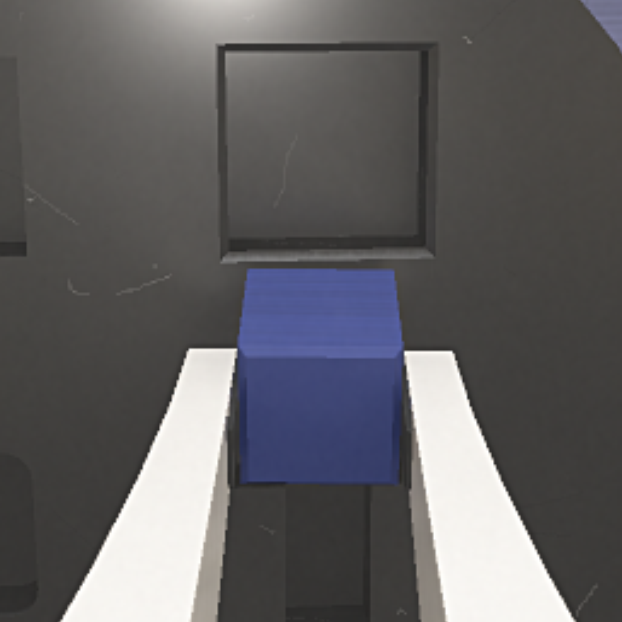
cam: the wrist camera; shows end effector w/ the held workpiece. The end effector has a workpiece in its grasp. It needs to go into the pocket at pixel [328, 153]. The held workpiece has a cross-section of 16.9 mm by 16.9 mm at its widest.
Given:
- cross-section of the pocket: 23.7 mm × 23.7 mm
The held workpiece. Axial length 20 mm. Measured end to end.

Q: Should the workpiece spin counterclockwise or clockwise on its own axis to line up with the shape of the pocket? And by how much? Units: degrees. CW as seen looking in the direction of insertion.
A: 0°
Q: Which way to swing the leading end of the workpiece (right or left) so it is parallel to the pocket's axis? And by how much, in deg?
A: 4° left
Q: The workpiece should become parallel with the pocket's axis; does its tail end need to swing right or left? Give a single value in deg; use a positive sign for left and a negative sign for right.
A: -4
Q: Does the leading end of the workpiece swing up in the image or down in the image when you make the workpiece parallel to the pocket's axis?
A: Down
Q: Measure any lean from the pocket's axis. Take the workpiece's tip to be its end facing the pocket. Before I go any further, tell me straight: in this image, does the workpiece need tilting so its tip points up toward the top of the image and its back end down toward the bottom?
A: No
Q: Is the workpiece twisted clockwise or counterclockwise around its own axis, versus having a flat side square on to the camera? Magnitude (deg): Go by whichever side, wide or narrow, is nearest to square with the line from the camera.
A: 0°
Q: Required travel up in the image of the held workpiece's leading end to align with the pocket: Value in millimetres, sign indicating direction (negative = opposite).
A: 21.0
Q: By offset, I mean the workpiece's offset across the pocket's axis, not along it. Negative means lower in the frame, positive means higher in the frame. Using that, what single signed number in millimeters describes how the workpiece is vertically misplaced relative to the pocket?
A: -21.0 mm
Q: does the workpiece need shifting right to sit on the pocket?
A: yes
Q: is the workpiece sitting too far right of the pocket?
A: no
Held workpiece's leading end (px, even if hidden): (320, 330)
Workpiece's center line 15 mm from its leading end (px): (319, 395)
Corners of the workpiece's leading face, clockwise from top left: (255, 272), (385, 273), (382, 386), (257, 385)
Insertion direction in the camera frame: [-0.06, -0.21, 0.98]
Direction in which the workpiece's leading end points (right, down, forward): [0.02, -0.38, 0.92]
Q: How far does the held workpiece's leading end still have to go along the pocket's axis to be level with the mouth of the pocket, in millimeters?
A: Hard to tell from nearly end-on: roughly 0 to 15 mm. A side view would help.
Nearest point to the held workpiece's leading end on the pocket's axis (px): (329, 156)
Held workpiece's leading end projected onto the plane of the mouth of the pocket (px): (319, 324)
